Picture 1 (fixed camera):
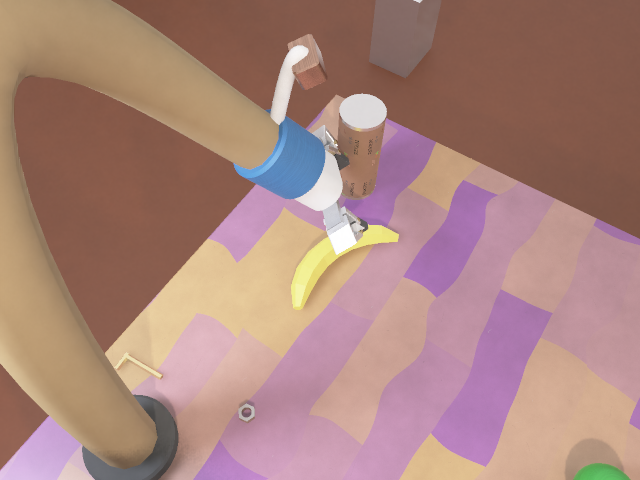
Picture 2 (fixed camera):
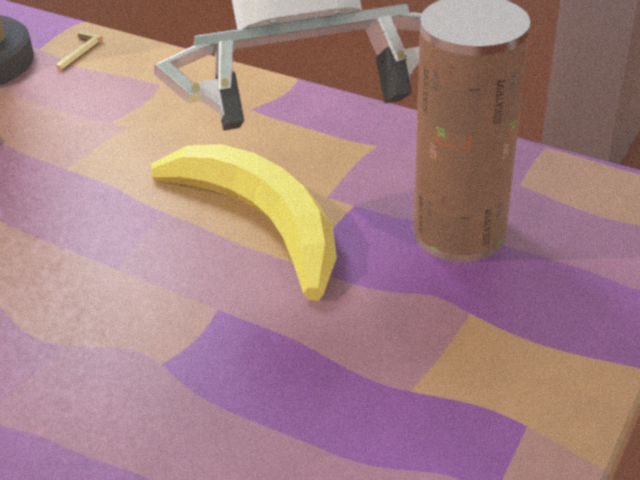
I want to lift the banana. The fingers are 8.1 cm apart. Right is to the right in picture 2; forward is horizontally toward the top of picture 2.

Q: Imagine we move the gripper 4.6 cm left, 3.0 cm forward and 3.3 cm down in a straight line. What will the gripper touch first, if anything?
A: Nothing
